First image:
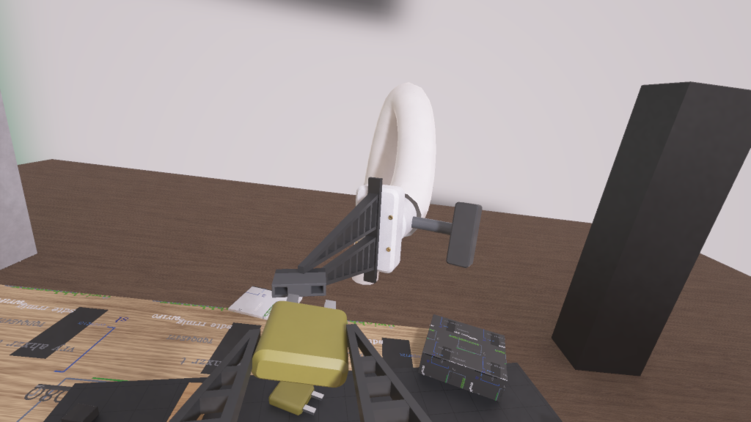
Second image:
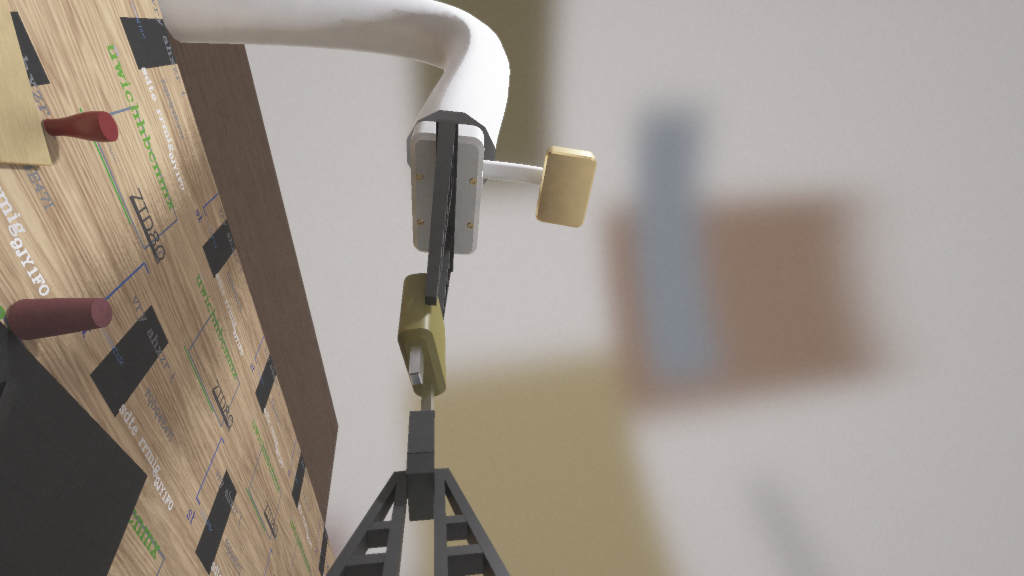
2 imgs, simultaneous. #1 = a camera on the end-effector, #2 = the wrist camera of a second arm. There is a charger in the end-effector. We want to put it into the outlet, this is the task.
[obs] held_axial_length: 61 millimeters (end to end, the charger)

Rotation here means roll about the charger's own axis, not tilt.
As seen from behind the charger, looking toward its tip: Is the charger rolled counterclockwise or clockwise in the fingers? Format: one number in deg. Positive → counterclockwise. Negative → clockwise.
-11

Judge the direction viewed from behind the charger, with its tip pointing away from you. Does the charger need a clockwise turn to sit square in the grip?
no

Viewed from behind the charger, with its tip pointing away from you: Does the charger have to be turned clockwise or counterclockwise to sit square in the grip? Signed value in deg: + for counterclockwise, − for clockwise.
+11

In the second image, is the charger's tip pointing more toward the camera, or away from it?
toward
